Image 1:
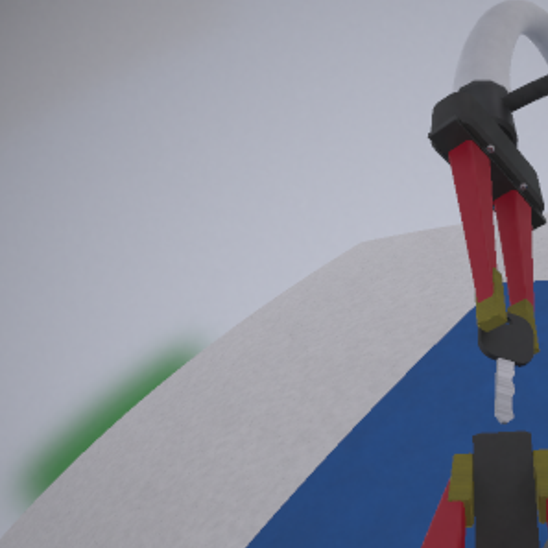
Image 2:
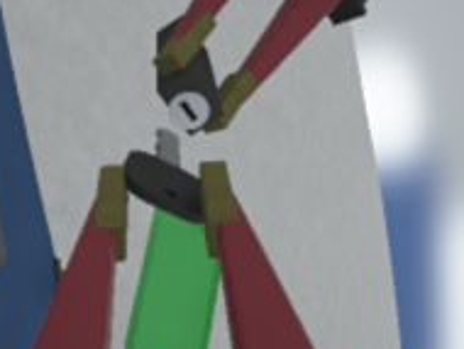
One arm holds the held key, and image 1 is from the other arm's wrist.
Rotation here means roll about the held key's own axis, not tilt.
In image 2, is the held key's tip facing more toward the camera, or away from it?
Away
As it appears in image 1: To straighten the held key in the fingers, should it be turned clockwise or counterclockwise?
Clockwise
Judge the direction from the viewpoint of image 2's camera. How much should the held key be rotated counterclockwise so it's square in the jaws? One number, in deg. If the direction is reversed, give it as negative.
30
